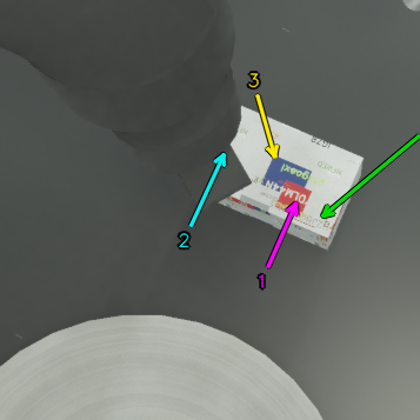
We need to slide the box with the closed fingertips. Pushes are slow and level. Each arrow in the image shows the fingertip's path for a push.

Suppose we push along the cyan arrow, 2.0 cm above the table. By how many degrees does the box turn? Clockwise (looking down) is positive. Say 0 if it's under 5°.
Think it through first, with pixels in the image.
The push goes from (191, 225) to (223, 154).
In the image, it goes mostly up.
The center of mass is at (278, 177).
The push's line passes left of the center of mass.
Pushing up, left of the center of mass, turns it clockwise.
Answer: 31
